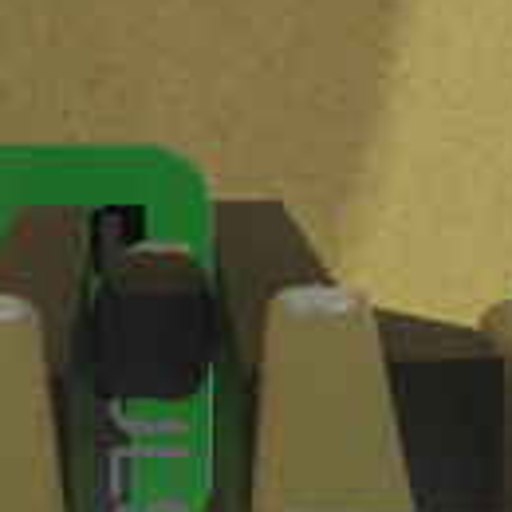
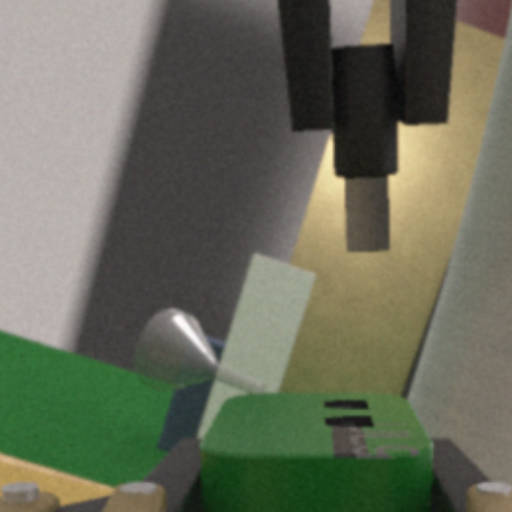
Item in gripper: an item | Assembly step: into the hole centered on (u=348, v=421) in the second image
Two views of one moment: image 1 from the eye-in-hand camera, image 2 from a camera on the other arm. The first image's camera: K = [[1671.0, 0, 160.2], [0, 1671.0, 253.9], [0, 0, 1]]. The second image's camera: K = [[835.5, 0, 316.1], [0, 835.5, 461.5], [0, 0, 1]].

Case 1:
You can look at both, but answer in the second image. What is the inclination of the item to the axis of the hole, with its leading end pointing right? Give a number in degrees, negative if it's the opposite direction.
2

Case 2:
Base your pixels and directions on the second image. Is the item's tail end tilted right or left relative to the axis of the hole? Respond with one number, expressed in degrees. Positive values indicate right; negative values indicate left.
-2

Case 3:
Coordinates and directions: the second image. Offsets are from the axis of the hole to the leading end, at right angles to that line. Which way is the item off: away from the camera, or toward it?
away

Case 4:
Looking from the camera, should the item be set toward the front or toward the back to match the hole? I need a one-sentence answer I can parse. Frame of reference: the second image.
It should be set toward the front.

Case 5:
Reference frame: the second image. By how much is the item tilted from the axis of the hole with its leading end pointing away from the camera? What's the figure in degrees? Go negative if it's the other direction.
7

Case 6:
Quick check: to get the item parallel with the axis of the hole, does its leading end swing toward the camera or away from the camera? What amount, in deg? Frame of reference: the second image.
toward, 7°

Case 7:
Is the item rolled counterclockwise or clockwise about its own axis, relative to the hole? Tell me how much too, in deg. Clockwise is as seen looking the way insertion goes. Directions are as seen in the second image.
clockwise, 2°

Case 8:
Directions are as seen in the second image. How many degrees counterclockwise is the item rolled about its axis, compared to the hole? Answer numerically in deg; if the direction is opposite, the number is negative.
-2

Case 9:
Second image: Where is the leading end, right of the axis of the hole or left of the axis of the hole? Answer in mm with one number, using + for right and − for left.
2.9
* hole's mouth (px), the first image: (111, 364)
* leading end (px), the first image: (152, 279)
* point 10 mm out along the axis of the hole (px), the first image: (114, 374)
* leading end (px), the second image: (367, 248)
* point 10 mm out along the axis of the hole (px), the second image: (349, 361)
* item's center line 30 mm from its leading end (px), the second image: (363, 55)
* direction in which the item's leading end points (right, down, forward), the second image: [0.05, 0.92, 0.38]
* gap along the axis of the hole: 27.7 mm
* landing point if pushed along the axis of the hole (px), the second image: (365, 407)
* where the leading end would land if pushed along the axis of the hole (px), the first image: (140, 264)
